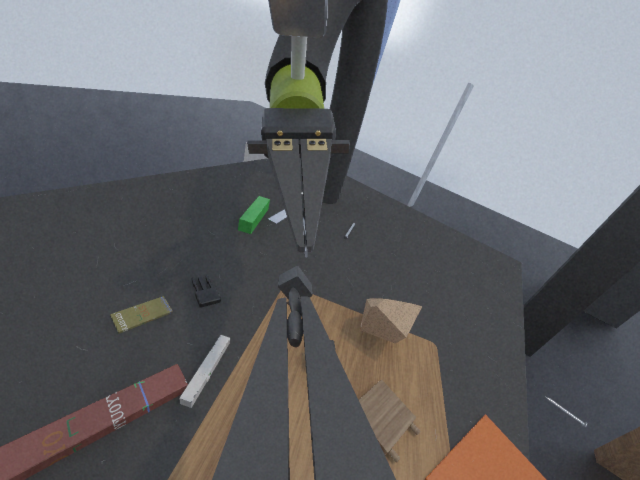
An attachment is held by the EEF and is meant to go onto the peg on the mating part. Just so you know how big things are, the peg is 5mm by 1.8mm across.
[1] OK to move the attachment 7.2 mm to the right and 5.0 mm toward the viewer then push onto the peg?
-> Not yet. Turn the attachment 31 degrees clockwise, as seen from its rear end. Then make that move, and guide it straight on.
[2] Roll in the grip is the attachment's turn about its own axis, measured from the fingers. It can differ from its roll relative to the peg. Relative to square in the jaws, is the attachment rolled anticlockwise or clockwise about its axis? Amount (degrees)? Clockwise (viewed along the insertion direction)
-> 30 degrees anticlockwise
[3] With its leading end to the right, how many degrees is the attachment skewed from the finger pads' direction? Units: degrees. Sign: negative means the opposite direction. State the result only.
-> 3
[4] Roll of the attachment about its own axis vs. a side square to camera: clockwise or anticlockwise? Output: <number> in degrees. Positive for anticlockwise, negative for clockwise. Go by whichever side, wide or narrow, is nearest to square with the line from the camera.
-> 33
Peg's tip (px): (306, 254)
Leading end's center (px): (295, 279)
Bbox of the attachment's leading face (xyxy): [278, 265, 312, 294]
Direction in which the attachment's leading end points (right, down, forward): [-0.07, -0.47, 0.88]
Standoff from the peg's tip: 20.2 mm
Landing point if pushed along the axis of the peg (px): (295, 261)
